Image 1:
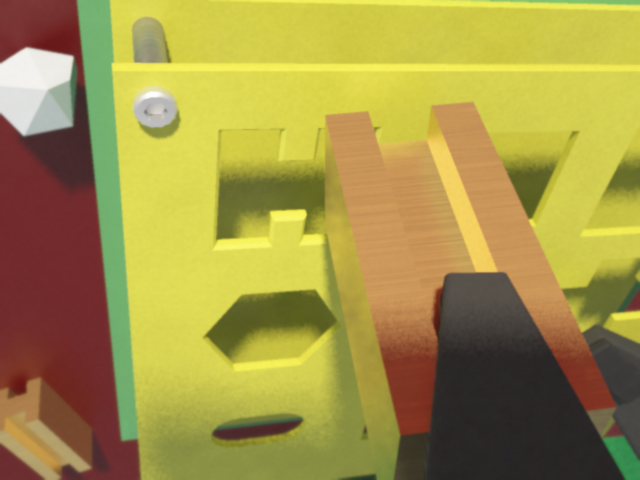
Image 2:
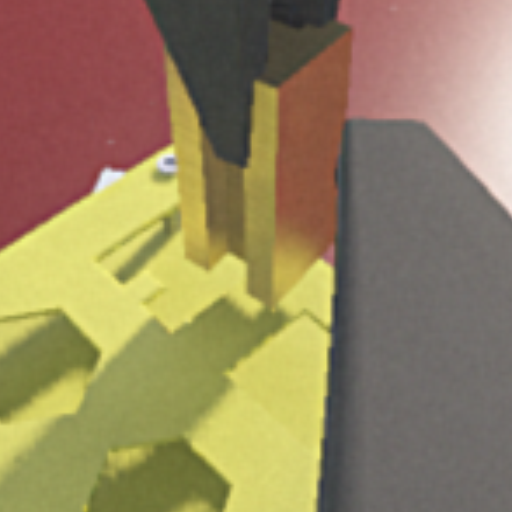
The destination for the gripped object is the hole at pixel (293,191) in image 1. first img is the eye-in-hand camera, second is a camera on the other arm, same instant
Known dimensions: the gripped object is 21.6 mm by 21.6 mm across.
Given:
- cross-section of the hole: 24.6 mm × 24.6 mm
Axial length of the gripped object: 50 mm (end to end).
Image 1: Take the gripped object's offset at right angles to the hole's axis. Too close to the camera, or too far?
Too close.

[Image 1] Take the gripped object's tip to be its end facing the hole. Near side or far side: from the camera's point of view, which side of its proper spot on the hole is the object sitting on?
Near side

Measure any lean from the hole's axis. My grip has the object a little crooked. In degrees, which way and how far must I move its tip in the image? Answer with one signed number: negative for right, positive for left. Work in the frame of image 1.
4°

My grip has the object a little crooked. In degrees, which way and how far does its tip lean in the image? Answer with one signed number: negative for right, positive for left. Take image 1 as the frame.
-4°

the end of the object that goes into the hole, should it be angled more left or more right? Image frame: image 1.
left

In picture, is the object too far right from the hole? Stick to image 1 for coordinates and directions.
Yes

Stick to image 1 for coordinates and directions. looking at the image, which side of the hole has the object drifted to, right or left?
right

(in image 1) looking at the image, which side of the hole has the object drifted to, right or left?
right

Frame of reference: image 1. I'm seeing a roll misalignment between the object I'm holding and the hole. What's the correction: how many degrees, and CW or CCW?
8° CW

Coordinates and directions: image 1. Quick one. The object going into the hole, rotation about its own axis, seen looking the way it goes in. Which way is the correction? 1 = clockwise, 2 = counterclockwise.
1
